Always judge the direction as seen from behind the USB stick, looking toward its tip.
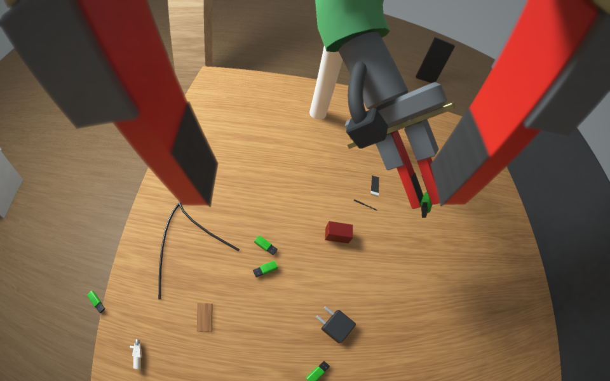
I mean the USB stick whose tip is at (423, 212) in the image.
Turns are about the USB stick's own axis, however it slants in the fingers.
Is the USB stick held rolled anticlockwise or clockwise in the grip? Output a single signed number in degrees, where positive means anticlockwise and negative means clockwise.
16
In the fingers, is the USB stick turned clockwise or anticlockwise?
anticlockwise
